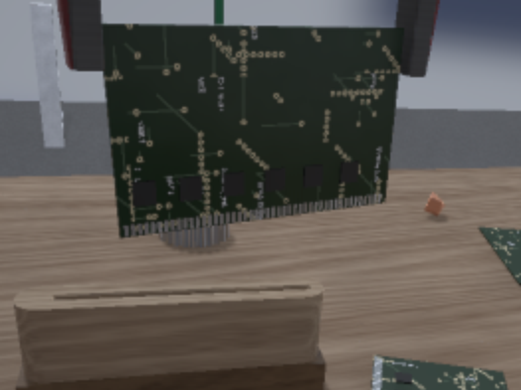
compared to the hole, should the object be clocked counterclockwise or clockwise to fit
clockwise
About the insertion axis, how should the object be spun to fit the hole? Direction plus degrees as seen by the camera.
CW 12.9°
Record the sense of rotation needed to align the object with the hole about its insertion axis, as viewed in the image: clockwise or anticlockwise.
clockwise
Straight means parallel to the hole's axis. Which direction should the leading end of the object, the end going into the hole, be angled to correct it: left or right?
left
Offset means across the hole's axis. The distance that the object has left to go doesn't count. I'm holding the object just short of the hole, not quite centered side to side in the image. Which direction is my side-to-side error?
Rightward.
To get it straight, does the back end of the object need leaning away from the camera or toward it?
Away from the camera
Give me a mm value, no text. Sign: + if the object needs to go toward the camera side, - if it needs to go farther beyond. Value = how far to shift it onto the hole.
-22
